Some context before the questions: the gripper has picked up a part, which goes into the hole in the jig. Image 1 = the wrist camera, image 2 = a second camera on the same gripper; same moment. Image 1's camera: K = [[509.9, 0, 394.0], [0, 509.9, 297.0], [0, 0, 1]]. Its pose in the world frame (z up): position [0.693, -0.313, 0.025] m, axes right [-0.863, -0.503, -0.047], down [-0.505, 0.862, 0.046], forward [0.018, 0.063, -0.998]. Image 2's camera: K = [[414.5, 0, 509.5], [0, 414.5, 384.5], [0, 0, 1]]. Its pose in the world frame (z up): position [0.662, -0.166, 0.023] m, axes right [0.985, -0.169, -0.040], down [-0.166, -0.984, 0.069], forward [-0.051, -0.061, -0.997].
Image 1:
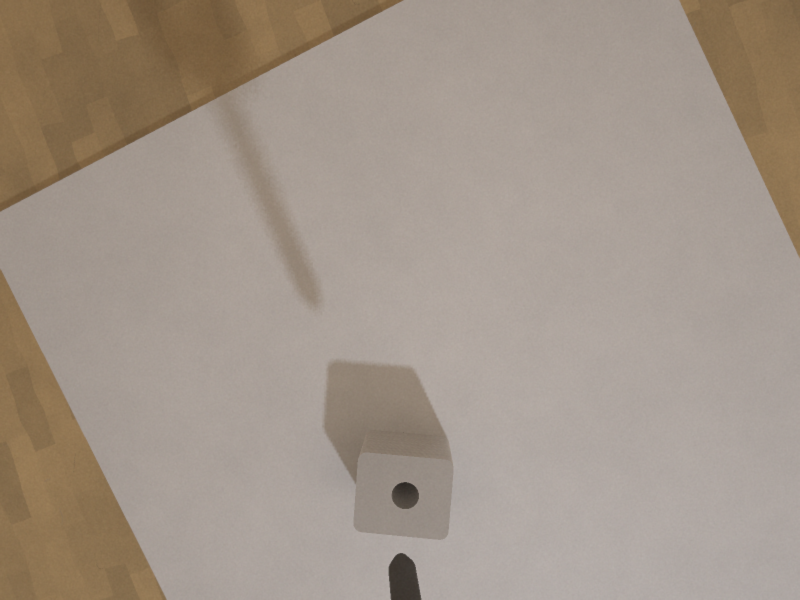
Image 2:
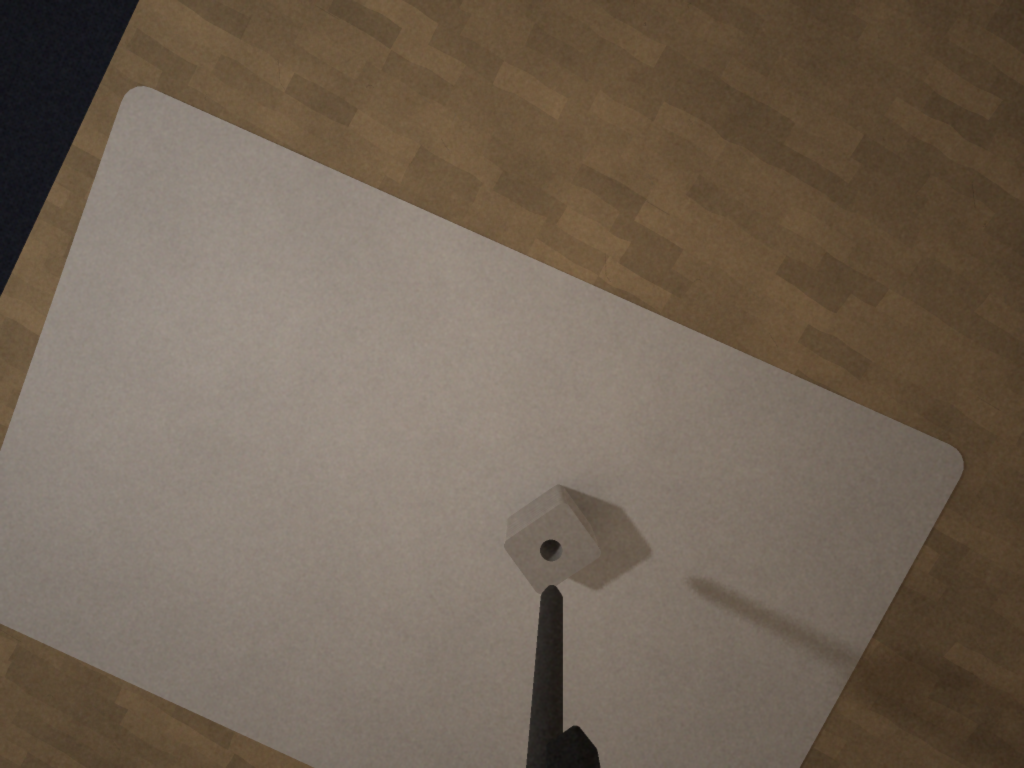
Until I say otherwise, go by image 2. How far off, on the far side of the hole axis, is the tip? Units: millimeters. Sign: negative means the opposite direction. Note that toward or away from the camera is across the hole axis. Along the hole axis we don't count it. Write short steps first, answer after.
Image 2: tip at (552, 590), hole at (551, 550)
Image 1: tip at (400, 560), hole at (405, 495)
Let g be the gap along the axis, d the offset away from image 2's camera, and s the offset to the right in image 2
s ≈ -1.4 mm
In image 2 it looks 12.2 mm out along the axis: 0.44 g + 0.9 d + 0.01 s = 12.2
In image 1 it looks 16.4 mm out along the axis: 0.41 g - 0.79 d - 0.45 s = 16.4
Solving: g = 33.3 mm, d = -2.7 mm
So: -2.7
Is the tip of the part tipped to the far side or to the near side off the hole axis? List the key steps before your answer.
Tip at (552, 590)
50 mm back along its center line: (545, 736)
If it were straight, that would be at (566, 723)
The difference has a component of 12.1 px to the far side
At about 4.46 px/mm, that's 12.1 / 4.46 = 2.7 mm
Its tail end leans asin(2.7 / 50) = 3° that way, so its tip points to the near side
So: Near side
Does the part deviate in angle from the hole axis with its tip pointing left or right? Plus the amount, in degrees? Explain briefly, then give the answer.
Tip at (552, 590)
50 mm back along its center line: (545, 736)
If it were straight, that would be at (566, 723)
The difference has a component of 22.4 px left
At about 4.72 px/mm, that's 22.4 / 4.72 = 4.7 mm
Its tail end leans asin(4.7 / 50) = 5° that way, so its tip points right
So: 5° right
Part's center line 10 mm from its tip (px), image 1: (403, 582)
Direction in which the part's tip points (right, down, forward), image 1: [-0.06, -0.05, 1.00]
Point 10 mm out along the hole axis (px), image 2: (552, 562)
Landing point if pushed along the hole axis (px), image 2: (547, 544)
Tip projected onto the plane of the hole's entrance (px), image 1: (404, 504)
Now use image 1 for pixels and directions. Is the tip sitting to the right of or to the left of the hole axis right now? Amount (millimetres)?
0.1 mm left
